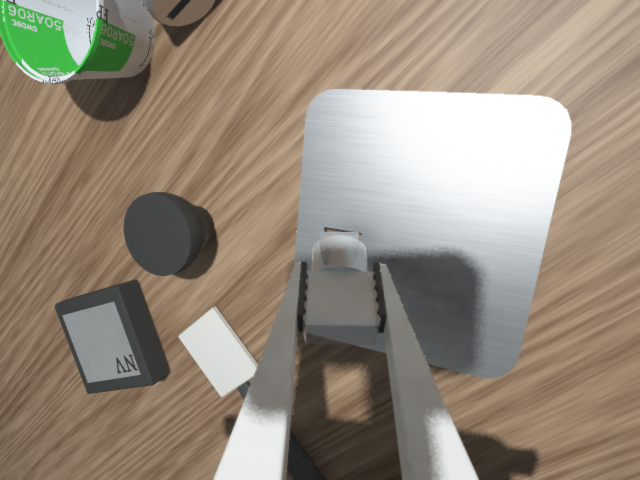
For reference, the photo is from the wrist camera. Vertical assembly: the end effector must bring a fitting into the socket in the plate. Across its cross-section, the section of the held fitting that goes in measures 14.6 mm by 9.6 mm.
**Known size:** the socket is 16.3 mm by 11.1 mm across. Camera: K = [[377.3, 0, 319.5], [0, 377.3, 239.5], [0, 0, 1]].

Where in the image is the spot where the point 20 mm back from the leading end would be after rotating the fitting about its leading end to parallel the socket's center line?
(321, 252)
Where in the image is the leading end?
(338, 241)
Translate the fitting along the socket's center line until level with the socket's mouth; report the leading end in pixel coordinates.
(346, 236)
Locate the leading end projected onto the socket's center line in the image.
(333, 248)
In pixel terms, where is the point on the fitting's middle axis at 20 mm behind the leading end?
(339, 278)
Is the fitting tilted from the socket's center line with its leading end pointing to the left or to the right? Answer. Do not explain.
Left
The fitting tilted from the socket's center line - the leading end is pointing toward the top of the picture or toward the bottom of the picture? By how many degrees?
Up, 29 degrees
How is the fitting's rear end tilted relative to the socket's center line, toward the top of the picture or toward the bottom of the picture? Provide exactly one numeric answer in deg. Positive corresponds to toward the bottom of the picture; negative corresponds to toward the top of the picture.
29
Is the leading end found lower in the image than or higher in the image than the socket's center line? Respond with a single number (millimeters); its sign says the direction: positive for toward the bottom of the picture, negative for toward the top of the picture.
-3
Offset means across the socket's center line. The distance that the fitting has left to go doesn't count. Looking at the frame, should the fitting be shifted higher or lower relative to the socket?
Lower
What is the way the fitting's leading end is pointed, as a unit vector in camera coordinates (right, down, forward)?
[0.02, -0.65, 0.76]
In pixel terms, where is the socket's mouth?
(341, 242)
